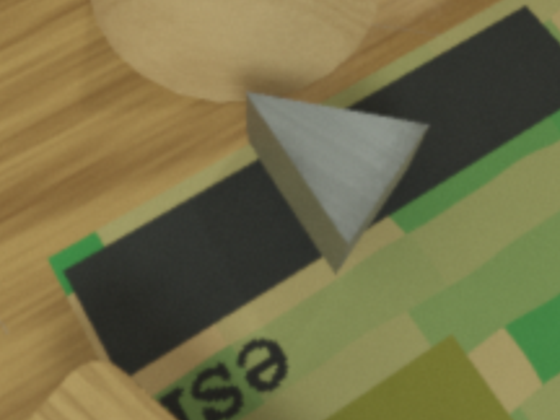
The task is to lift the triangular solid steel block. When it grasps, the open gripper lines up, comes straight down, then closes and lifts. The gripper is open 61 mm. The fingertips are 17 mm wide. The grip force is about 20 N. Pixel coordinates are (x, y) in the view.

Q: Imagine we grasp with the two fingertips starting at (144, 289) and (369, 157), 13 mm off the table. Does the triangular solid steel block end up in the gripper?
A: No.
